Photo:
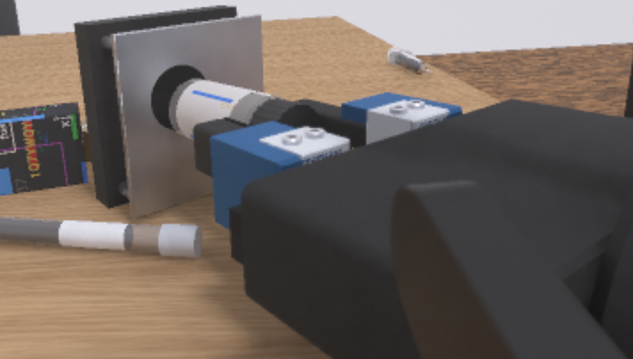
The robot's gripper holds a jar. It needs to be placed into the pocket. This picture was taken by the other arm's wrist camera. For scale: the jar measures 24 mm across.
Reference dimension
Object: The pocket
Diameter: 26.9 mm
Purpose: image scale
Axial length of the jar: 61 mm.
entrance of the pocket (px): (180, 97)
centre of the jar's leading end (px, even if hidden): (191, 107)
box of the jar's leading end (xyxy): [170, 83, 210, 131]
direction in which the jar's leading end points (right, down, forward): [-0.60, -0.18, 0.78]
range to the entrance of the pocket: 22.9 cm
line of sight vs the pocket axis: 32 degrees
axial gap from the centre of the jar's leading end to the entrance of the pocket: 0.7 mm
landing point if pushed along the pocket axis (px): (190, 107)
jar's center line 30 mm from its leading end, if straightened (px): (233, 122)

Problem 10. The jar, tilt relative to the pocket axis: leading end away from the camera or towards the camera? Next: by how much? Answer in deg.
towards, 3 degrees

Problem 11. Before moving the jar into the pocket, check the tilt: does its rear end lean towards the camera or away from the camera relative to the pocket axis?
away

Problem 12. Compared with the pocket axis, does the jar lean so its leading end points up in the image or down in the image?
down

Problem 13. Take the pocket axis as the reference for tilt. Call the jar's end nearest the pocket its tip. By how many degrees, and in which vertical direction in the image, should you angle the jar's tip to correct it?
2° up

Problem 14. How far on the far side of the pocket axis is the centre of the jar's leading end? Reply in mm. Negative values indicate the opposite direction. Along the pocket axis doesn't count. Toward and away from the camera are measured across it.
5.8

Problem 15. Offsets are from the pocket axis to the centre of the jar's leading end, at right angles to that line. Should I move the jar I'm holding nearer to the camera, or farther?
I should move it nearer.

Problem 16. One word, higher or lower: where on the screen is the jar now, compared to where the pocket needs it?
lower

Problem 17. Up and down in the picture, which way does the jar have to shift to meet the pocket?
Up
